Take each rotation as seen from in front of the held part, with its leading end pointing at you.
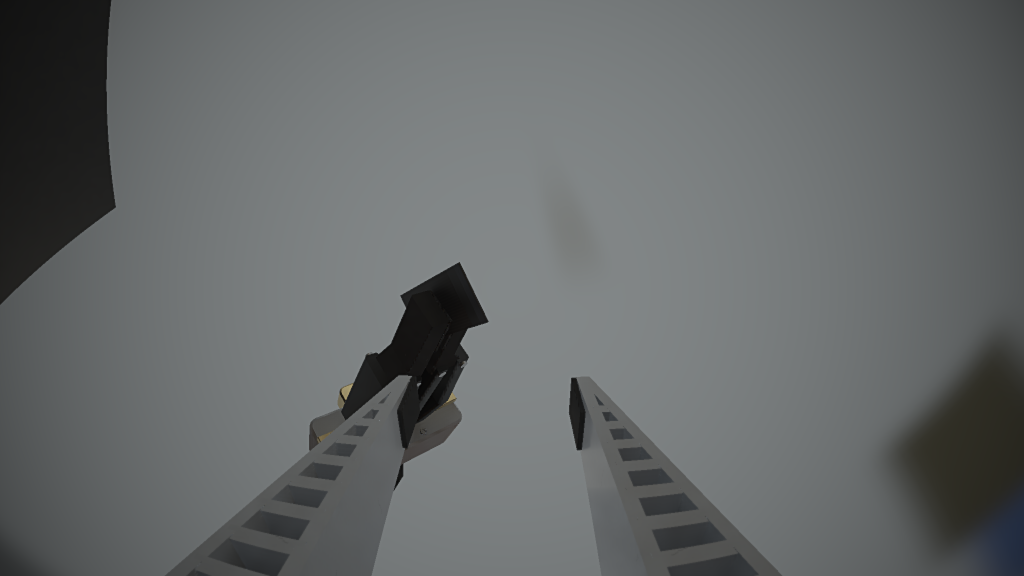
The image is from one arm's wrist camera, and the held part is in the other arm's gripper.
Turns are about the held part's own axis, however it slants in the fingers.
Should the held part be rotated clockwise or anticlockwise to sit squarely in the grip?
clockwise

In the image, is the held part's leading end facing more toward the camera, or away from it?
toward
